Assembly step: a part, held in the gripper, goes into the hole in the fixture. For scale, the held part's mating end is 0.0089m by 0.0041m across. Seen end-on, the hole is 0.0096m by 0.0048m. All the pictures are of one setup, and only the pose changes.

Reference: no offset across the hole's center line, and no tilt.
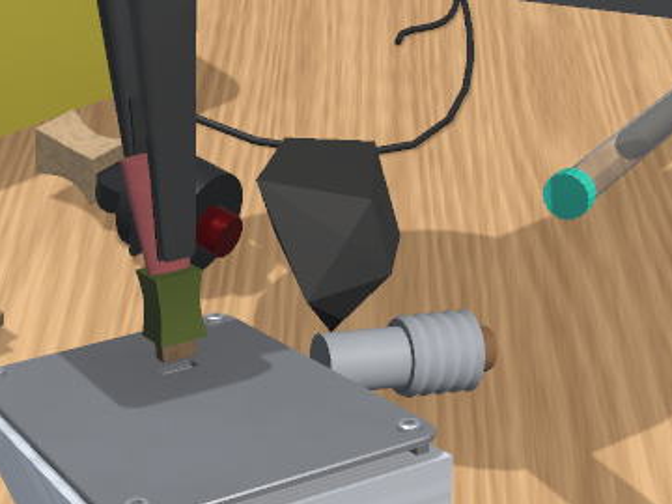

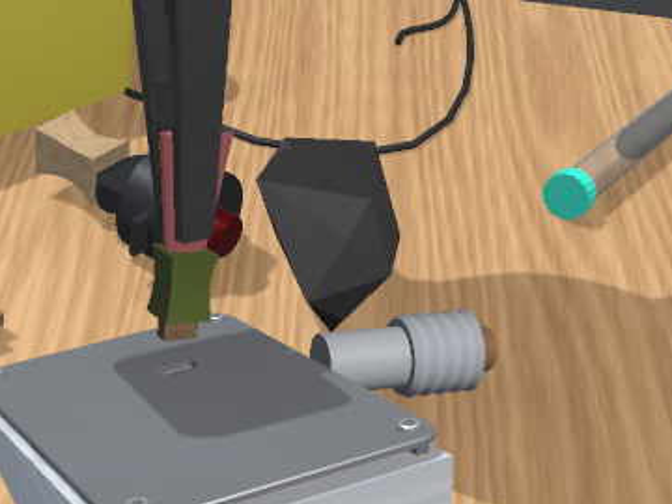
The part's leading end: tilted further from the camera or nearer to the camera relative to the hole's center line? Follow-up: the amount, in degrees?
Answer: further, 0.7°
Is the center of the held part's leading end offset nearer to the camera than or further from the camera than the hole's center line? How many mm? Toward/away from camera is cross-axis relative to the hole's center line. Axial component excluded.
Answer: further, 4.1 mm
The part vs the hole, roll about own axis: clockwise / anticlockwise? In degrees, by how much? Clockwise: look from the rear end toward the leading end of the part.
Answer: 0.0°

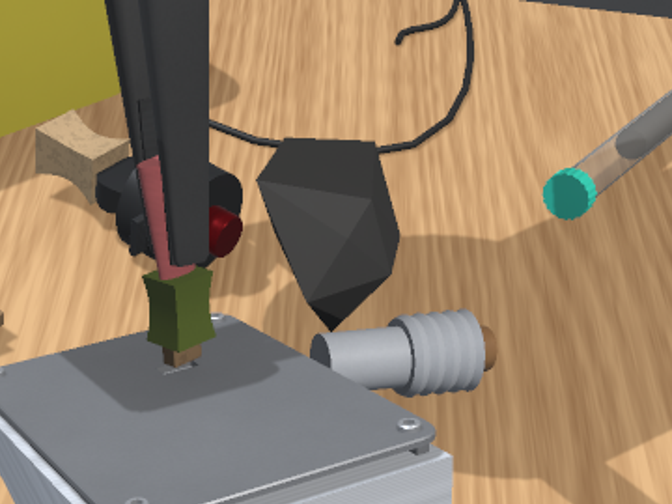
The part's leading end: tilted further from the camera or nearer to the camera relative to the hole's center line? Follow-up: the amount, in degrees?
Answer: further, 3.2°
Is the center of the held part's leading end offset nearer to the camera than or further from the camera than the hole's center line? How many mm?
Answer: nearer, 2.6 mm
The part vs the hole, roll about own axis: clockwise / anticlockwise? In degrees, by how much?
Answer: anticlockwise, 16.7°
